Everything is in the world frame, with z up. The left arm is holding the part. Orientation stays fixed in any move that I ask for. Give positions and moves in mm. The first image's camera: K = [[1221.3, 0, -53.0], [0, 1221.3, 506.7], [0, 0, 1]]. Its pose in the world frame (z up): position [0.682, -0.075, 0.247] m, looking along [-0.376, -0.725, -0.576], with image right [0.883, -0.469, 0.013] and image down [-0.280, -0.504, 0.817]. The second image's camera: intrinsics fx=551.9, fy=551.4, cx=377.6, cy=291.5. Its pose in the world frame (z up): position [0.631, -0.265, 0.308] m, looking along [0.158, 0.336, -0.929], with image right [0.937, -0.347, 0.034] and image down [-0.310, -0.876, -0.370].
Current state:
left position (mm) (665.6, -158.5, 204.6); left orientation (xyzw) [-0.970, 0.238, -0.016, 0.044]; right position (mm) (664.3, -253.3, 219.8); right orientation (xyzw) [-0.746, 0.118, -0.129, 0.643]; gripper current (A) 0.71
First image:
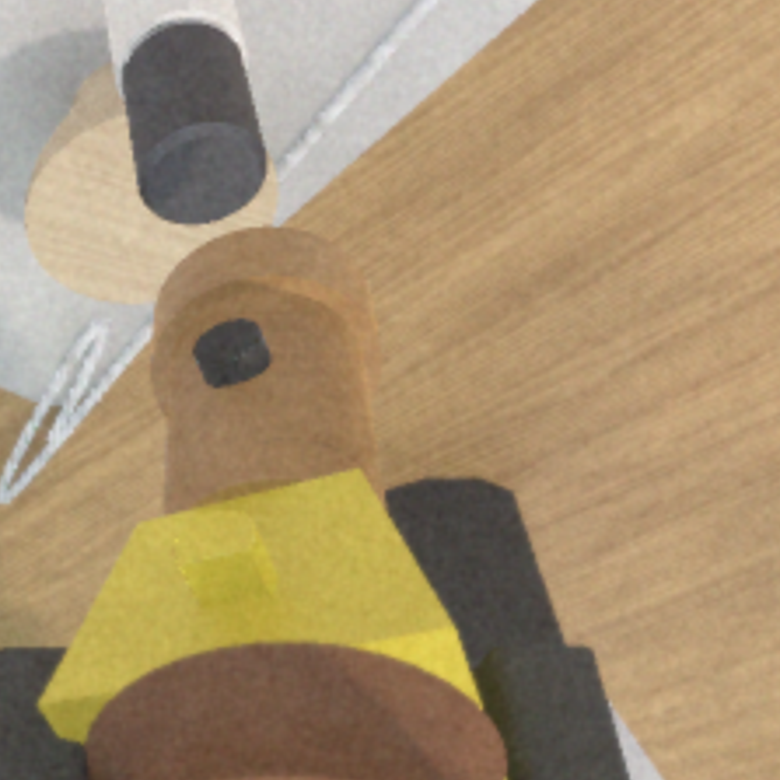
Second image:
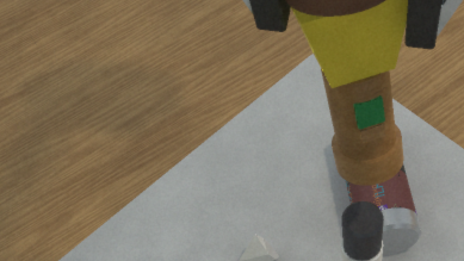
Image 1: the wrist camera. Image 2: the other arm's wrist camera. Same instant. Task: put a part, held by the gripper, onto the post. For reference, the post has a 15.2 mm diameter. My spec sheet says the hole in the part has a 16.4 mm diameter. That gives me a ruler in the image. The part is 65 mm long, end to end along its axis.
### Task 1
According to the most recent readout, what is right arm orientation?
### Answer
[-0.746, 0.118, -0.129, 0.643]
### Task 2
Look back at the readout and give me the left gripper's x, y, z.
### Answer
(665.6, -158.5, 204.6)
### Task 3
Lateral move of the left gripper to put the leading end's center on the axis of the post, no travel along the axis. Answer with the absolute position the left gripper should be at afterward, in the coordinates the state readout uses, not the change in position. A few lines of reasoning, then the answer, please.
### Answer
Now at (665.6, -158.5, 204.6)
Move by (-3.6, -4.0, 0.0)
x: 665.6 - 3.6 = 662.0
y: -158.5 - 4.0 = -162.5
z: 204.6 + 0.0 = 204.6
Answer: (662.0, -162.5, 204.6)
